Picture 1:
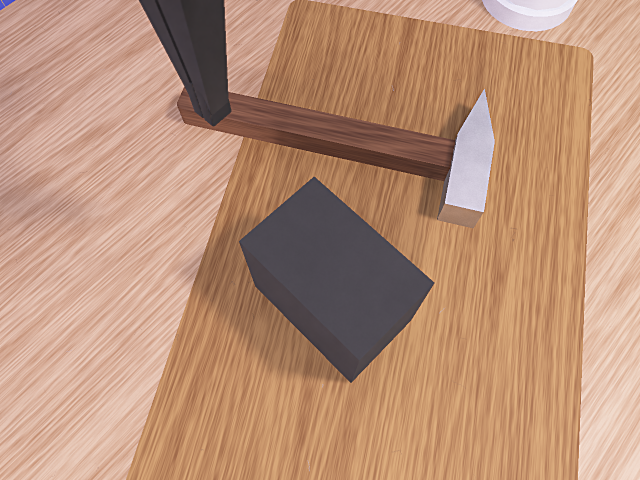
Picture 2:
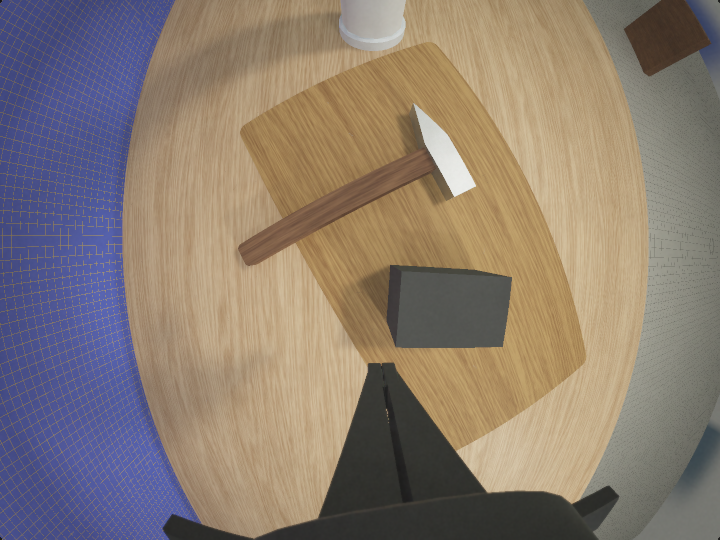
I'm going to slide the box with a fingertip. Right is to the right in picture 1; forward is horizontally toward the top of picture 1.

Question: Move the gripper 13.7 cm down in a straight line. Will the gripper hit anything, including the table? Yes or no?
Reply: No
